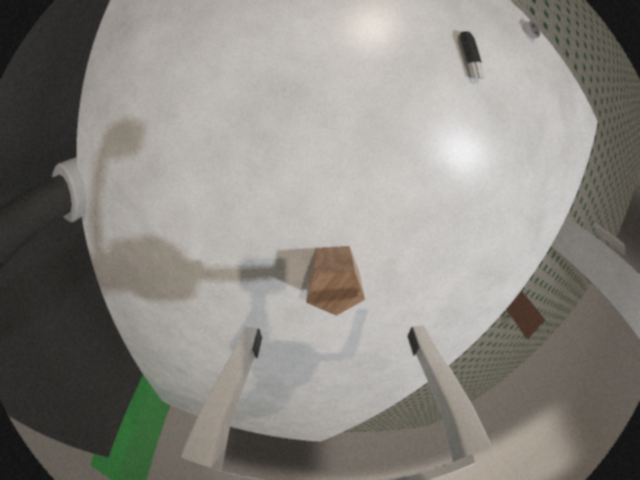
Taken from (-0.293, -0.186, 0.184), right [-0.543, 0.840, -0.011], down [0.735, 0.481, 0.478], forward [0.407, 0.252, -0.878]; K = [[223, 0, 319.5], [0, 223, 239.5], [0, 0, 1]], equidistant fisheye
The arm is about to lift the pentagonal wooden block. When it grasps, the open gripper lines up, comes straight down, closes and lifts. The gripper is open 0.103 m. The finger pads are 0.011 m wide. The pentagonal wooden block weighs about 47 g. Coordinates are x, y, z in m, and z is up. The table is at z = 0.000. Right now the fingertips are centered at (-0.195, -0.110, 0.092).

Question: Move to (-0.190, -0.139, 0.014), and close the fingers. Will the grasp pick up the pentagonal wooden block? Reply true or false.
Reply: false

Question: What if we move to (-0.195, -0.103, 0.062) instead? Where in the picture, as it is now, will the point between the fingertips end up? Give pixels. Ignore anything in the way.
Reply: (342, 308)

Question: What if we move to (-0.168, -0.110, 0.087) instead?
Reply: (315, 347)

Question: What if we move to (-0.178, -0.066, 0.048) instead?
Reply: (362, 322)

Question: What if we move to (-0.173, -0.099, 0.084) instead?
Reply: (331, 346)
